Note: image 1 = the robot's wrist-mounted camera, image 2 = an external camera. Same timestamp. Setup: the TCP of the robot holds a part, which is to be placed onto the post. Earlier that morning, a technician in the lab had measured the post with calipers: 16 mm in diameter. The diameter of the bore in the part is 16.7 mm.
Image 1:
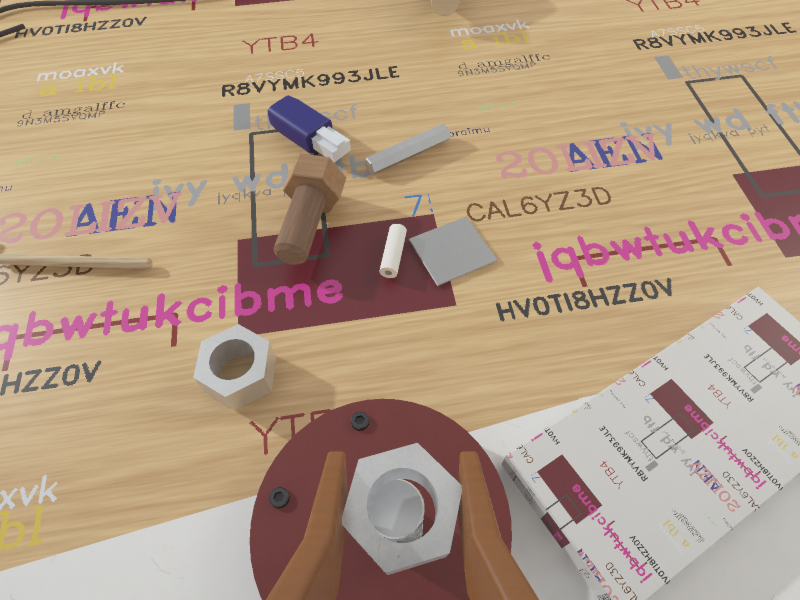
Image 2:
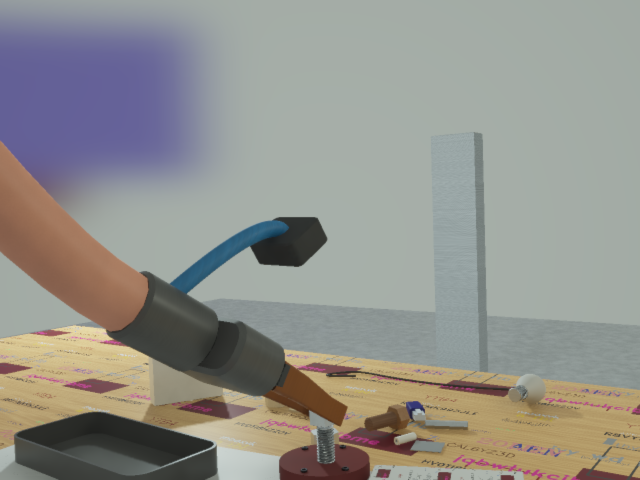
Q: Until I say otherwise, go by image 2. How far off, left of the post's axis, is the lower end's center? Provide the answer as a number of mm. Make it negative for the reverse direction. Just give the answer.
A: 0
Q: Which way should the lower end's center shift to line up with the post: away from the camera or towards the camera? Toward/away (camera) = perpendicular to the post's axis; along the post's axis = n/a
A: Away
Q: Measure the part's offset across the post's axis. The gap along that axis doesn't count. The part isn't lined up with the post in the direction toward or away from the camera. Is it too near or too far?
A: Too near
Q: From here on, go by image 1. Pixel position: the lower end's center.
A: [402, 512]
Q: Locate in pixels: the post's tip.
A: [394, 507]
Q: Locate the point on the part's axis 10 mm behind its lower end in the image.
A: [402, 506]
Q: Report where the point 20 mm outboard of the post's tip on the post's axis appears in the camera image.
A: [393, 489]
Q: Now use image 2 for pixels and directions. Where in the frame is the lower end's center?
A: [324, 421]
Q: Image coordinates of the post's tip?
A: [325, 425]
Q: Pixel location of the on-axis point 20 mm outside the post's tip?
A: [324, 403]
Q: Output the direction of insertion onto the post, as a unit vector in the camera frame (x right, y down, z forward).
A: [0.03, 1.00, 0.05]
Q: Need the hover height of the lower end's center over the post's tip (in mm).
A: 5
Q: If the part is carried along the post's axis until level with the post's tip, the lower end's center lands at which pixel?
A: [324, 426]
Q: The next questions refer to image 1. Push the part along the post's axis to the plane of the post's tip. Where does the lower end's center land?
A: [402, 516]
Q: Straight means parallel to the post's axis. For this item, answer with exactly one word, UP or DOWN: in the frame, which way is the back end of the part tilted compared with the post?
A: DOWN
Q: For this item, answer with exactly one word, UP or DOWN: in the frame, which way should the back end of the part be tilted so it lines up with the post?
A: UP
